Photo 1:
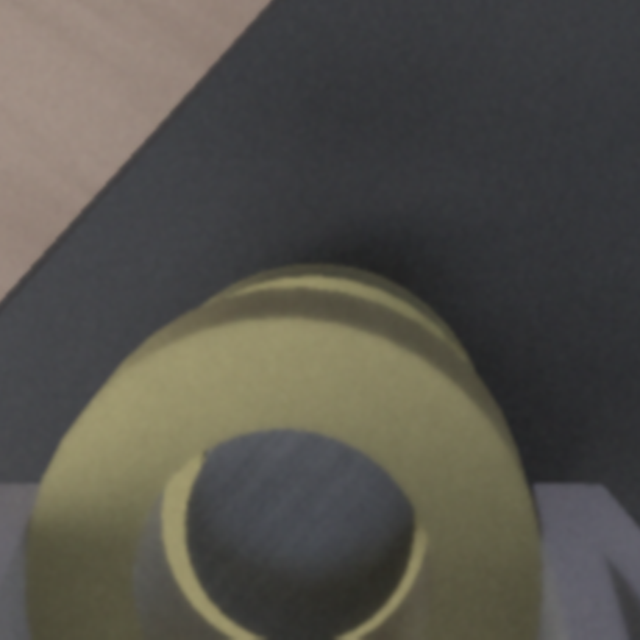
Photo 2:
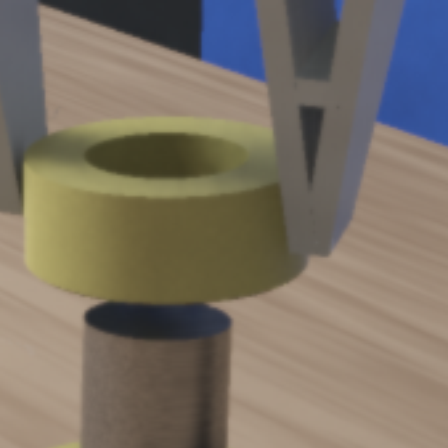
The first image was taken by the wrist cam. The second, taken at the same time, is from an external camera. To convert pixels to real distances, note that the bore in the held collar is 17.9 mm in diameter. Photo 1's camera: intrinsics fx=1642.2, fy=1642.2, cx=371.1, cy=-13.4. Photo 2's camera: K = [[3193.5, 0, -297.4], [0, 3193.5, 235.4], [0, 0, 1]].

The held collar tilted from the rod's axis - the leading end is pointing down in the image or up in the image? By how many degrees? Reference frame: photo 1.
Up, 3 deg

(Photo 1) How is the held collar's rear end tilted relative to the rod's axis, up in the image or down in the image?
Down

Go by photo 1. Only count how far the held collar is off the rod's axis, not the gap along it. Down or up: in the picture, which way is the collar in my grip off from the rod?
up
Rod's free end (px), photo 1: x=299, y=526
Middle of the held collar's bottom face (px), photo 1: x=295, y=518
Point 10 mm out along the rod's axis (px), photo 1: x=293, y=565
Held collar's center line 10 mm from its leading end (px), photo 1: x=285, y=568
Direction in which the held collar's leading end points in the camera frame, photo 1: [0.01, 0.02, 1.00]
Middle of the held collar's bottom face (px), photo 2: x=166, y=259
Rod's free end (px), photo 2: x=157, y=318
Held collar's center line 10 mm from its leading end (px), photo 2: x=166, y=172
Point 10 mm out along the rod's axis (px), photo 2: x=160, y=231
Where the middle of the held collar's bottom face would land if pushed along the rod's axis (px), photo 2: x=164, y=313
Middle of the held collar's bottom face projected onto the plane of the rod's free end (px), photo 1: x=299, y=496
